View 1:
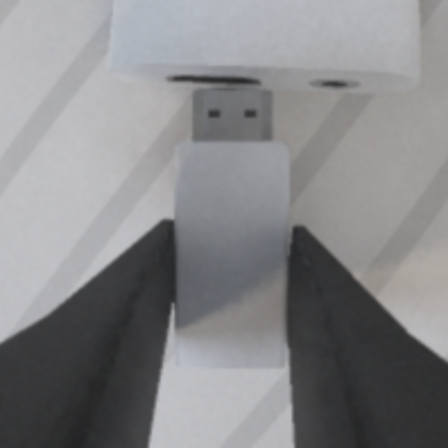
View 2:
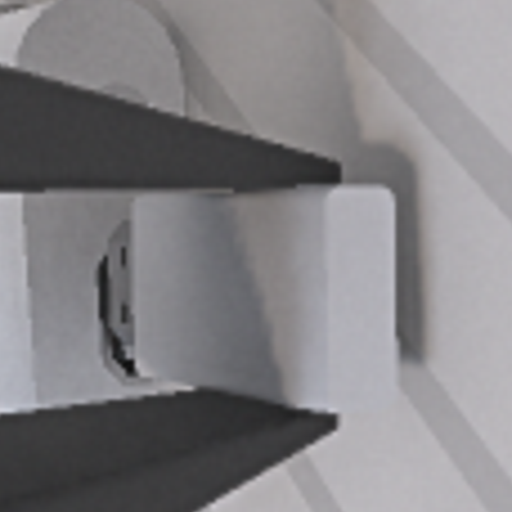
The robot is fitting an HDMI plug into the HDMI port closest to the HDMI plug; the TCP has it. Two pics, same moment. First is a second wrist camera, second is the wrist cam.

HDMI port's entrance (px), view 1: (212, 79)
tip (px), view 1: (232, 90)
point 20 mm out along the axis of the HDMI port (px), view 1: (206, 192)
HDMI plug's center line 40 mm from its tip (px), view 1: (230, 319)
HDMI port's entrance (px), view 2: (130, 312)
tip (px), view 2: (126, 282)
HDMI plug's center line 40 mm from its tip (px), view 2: (312, 295)
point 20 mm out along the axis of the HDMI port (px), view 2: (205, 330)
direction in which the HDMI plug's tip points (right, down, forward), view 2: [-0.55, -0.01, 0.83]
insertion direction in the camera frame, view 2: [-0.52, -0.06, 0.85]
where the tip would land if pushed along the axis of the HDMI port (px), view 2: (119, 281)
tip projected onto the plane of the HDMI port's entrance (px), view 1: (233, 79)
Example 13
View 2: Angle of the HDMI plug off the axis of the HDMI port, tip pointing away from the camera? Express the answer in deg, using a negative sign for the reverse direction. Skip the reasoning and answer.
-1
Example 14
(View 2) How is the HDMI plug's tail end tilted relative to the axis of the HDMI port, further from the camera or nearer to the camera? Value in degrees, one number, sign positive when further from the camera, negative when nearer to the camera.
1
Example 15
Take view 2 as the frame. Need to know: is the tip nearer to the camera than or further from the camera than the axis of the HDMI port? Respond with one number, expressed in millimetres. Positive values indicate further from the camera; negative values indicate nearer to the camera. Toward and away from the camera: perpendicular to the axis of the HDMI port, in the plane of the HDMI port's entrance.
-2
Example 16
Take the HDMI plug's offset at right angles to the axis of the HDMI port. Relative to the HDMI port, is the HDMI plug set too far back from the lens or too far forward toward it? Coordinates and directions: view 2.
Too far forward toward the lens, 2 mm.
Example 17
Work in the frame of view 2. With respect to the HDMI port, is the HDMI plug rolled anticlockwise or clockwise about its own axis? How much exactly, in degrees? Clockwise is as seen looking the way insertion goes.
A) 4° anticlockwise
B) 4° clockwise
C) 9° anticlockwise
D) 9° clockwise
B
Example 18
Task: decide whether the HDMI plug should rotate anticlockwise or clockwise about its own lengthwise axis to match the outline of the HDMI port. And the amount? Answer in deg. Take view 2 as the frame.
anticlockwise, 4°
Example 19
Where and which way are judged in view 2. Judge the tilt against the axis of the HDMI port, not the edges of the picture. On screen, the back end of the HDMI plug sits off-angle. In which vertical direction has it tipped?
Up
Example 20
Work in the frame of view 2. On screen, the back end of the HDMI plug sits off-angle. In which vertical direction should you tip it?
Down
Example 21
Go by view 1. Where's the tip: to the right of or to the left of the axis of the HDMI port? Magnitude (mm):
right, 4 mm
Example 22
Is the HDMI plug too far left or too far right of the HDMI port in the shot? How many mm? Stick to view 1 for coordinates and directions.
Right, 4 mm
